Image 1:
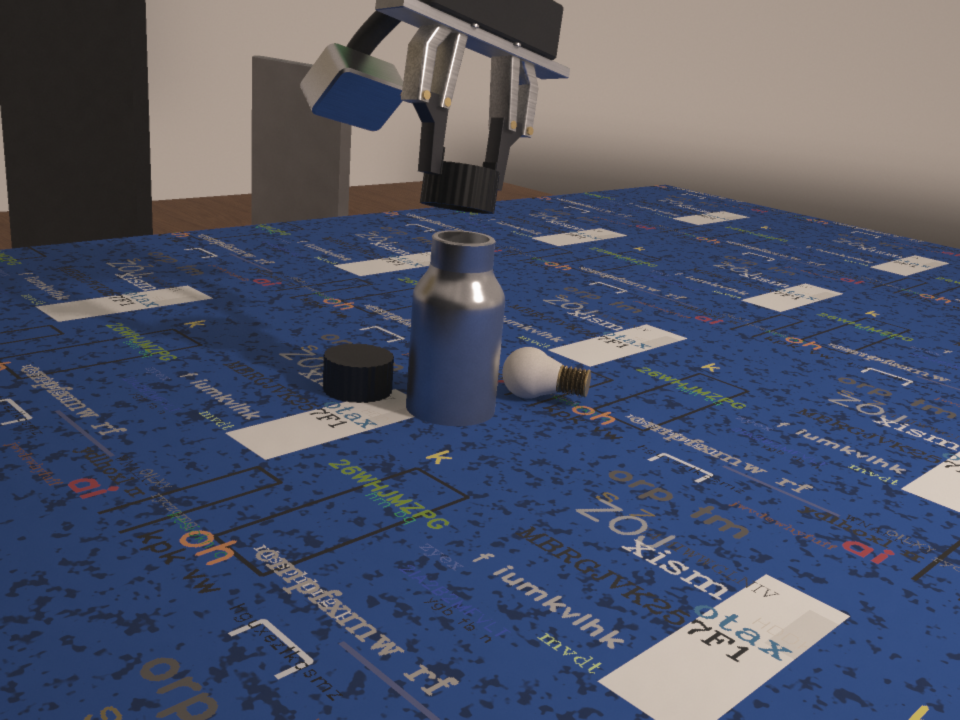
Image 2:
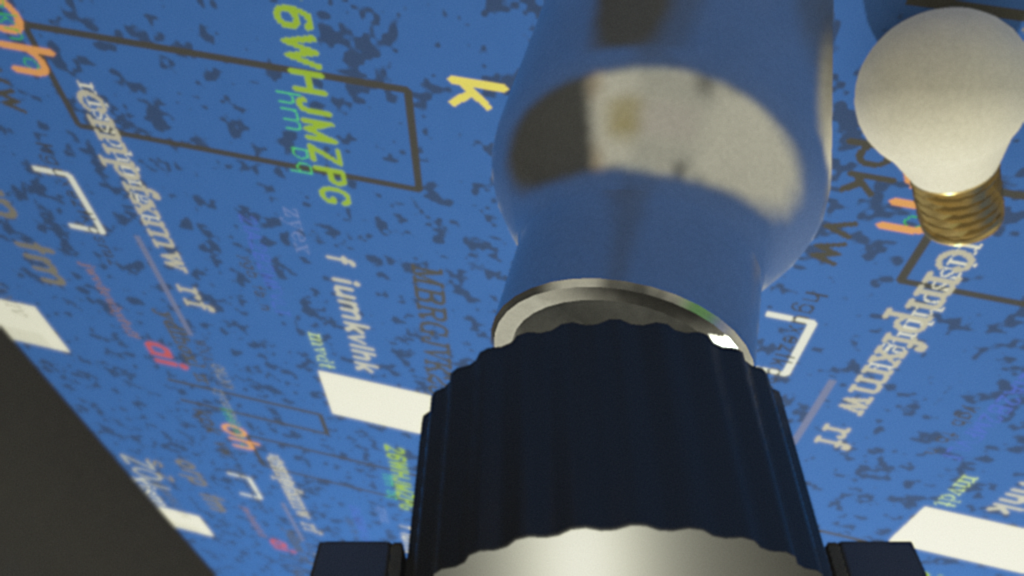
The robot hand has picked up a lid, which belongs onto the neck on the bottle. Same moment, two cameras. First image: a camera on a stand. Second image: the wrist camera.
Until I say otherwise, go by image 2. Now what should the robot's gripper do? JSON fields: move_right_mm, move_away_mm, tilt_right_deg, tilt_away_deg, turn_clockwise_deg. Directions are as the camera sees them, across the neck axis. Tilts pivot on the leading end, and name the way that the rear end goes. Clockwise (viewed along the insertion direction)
{"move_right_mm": 0.2, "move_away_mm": 6.7, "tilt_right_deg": -13, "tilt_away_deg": 8, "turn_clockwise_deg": 0}
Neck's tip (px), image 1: (463,237)
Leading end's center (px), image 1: (457,208)
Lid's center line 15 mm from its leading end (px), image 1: (460,179)
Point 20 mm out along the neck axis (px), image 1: (466,200)
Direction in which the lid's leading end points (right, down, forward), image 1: [-0.14, 0.99, 0.08]
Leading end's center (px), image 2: (600,442)
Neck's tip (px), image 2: (617,367)
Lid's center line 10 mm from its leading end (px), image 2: (607,523)
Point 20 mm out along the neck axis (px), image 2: (588,512)
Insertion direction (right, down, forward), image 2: [0.24, -0.78, 0.58]
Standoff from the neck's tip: 14.4 mm
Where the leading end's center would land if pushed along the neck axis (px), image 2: (621,338)
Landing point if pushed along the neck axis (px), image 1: (454,234)
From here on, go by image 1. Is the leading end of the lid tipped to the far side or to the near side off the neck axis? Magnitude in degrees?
15° to the near side
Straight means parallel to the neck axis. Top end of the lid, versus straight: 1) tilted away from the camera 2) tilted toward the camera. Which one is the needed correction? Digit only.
2
